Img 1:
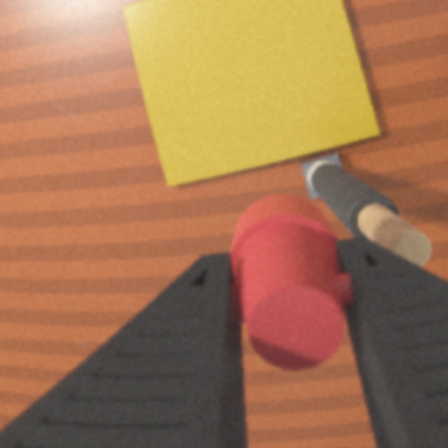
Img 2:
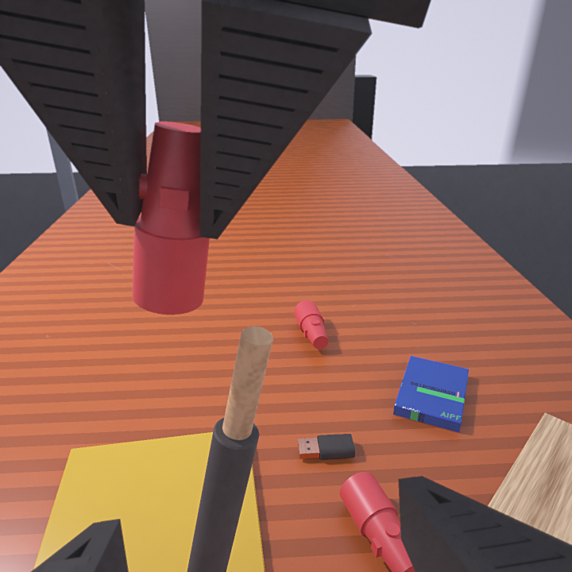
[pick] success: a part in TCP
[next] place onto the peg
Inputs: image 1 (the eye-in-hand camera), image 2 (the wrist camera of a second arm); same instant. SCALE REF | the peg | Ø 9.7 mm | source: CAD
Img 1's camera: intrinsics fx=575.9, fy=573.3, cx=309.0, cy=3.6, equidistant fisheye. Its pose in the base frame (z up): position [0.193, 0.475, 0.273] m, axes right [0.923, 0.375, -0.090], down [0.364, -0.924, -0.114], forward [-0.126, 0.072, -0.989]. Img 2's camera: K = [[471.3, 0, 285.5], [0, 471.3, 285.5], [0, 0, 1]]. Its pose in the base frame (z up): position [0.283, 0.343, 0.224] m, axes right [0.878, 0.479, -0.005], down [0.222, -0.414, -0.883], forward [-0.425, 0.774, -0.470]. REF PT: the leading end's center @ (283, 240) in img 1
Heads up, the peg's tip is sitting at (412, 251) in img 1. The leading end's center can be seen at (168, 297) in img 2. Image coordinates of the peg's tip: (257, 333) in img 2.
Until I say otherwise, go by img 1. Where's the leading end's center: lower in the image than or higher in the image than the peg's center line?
Higher

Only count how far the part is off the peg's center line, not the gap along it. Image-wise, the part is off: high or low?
High

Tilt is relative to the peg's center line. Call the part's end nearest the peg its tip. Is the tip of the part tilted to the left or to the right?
The tip is tilted to the right.
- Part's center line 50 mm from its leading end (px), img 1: (296, 329)
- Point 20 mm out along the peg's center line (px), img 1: (441, 275)
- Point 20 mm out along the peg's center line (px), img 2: (270, 273)
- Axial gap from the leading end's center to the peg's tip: 2 mm
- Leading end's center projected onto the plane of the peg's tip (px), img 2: (167, 304)
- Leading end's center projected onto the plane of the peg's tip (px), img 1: (282, 238)

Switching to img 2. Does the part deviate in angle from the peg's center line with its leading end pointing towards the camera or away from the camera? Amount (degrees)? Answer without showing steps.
0°
